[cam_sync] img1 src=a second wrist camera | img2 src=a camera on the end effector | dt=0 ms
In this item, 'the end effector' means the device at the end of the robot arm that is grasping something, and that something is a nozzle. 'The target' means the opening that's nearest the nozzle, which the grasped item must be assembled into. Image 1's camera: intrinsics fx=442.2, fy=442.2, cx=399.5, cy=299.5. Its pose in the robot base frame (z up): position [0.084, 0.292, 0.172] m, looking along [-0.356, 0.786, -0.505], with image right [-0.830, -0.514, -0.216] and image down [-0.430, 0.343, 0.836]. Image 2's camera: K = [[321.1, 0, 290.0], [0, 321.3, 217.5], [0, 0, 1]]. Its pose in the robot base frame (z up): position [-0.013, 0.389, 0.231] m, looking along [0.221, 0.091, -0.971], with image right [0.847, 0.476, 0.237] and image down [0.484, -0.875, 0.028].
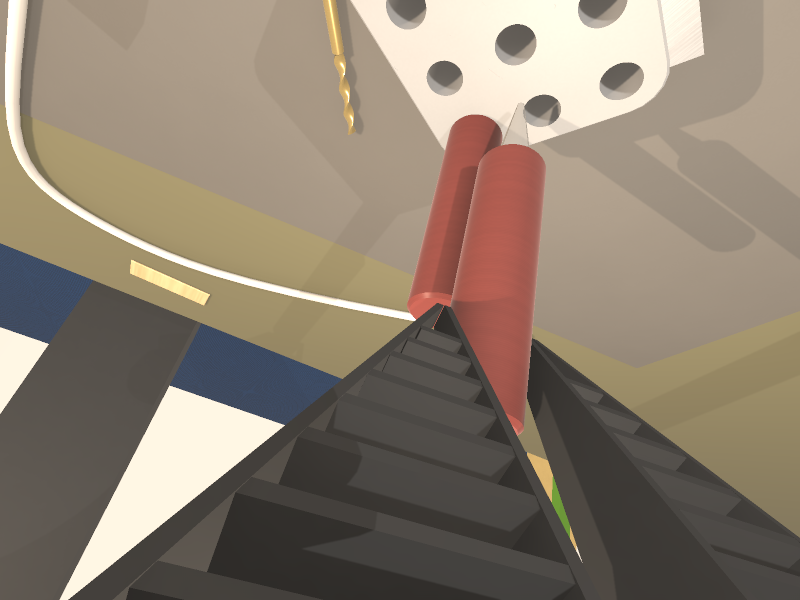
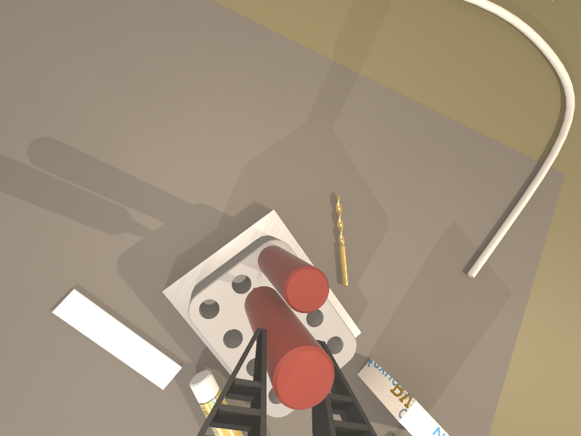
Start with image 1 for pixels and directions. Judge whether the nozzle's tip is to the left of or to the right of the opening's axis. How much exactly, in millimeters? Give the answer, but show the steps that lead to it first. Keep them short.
Leading end at (520, 105), opening at (541, 111)
Gap along the axis ≈ 3.0 mm
Pushed straight in, it lands at (521, 99)
Its miss has a component of 21.4 px to the left
Scale that way ≈ 3.3 px/mm
Offset = 21.4 / 3.3 = 6.5 mm
=> left, 6.5 mm
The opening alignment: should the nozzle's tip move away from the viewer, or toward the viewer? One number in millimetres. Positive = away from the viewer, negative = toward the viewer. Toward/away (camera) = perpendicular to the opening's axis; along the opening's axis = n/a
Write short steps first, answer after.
Image 1: leading end at (520, 105), opening at (541, 111)
Image 2: leading end at (254, 289), opening at (241, 284)
Let g be the gap along the axis, d the offset away from image 1's camera, and s the offset to the right in image 1
s ≈ -6.5 mm
In image 1 it looks -1.8 mm out along the axis: 0.57 g + 0.82 d + 0.03 s = -1.8
In image 2 it looks 5.7 mm out along the axis: 0.24 g - 0.96 d - 0.15 s = 5.7
Solving: g = 3.1 mm, d = -4.1 mm
=> +4.1
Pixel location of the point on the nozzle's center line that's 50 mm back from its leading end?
(503, 226)
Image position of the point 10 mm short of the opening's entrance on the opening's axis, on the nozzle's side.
(540, 131)
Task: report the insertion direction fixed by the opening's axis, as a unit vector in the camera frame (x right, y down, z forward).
[0.22, -0.84, 0.51]
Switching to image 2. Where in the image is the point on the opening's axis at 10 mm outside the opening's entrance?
(243, 288)
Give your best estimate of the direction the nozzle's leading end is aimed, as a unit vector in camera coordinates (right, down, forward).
[-0.25, -0.03, 0.97]
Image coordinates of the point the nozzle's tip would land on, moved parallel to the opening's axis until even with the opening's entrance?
(253, 288)
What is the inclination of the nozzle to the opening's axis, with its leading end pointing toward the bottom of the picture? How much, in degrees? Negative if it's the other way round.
0
